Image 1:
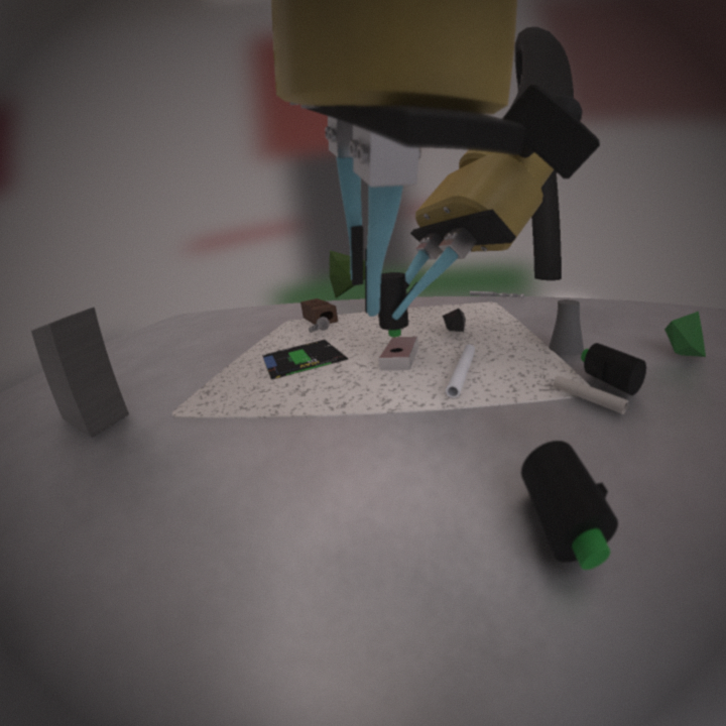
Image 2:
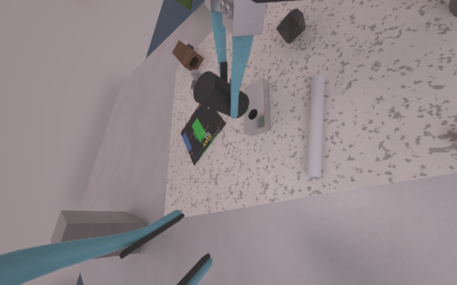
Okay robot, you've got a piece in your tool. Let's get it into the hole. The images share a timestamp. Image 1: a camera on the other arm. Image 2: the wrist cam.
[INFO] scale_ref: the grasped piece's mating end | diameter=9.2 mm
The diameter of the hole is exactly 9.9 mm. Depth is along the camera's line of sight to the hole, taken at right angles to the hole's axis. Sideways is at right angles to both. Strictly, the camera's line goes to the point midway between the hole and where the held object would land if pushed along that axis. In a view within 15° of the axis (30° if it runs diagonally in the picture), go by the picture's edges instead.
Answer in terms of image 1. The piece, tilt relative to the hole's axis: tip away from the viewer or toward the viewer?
Away
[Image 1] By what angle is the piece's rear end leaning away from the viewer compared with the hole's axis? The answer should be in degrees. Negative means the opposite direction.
-6
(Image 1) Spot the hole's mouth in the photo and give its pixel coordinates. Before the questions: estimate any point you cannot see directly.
(396, 350)
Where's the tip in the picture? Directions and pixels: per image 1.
(395, 334)
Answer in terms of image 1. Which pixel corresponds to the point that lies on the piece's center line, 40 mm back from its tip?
(389, 280)
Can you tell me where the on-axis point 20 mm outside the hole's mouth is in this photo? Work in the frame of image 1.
(393, 323)
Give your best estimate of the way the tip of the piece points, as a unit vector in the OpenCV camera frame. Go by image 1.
[0.12, 0.89, 0.45]
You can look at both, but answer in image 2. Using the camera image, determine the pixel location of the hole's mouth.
(252, 114)
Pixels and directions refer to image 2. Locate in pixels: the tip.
(244, 108)
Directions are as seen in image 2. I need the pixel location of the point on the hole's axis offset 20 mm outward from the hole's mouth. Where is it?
(237, 104)
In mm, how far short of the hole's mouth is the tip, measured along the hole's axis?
11.7 mm
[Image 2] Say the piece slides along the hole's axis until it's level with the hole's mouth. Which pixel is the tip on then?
(252, 114)
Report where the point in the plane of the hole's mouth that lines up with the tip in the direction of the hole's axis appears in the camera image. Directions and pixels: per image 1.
(396, 350)
